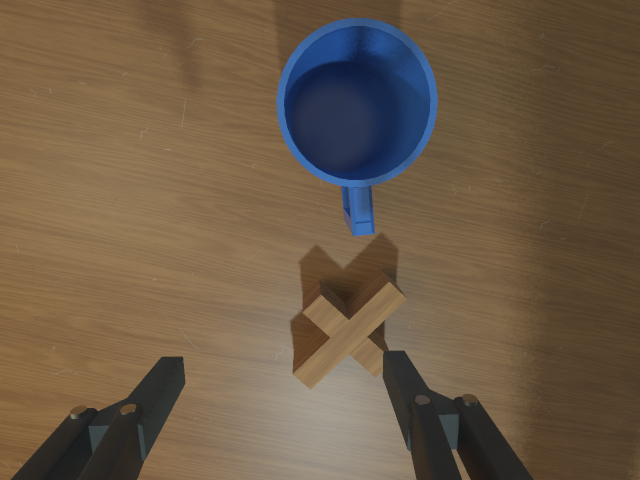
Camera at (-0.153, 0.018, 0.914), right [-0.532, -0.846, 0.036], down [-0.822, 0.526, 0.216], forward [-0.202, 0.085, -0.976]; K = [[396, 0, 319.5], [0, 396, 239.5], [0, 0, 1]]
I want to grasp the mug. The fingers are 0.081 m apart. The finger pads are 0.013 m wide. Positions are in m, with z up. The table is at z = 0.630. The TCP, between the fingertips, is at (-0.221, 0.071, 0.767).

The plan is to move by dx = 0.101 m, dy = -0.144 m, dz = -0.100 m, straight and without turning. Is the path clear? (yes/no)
no

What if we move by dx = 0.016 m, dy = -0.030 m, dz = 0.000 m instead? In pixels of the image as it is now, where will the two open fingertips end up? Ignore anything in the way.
(222, 299) and (427, 295)

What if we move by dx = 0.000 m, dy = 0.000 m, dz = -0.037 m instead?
(206, 330) and (368, 326)

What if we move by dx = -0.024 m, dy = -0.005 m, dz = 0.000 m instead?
(227, 407) and (420, 402)

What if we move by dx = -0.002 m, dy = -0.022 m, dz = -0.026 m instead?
(243, 320) and (415, 316)

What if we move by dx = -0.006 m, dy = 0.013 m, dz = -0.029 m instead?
(187, 360) and (355, 356)

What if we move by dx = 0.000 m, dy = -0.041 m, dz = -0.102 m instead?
(282, 254) and (406, 252)

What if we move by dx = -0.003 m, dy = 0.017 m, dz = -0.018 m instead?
(169, 373) and (346, 368)

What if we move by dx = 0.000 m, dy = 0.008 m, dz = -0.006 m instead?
(172, 372) and (363, 367)
